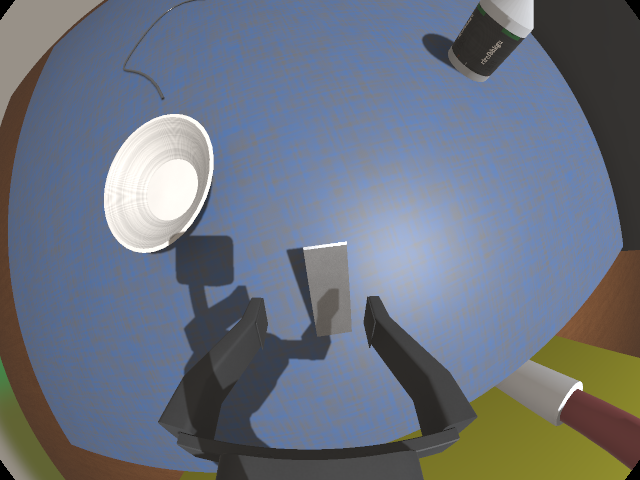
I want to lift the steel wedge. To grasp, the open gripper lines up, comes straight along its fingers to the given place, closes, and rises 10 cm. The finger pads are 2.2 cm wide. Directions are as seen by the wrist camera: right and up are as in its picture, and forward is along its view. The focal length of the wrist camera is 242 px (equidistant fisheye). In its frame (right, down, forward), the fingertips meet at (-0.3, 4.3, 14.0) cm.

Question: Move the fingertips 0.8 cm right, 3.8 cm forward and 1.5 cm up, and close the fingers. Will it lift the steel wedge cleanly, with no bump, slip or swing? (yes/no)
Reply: no

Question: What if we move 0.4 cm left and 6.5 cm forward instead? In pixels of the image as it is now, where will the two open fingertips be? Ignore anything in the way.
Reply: (277, 290) and (347, 289)

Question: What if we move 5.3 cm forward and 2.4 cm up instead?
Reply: (279, 263) and (353, 262)

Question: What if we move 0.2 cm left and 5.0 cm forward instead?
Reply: (276, 293) and (351, 292)

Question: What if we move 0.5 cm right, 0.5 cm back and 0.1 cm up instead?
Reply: (272, 313) and (375, 310)
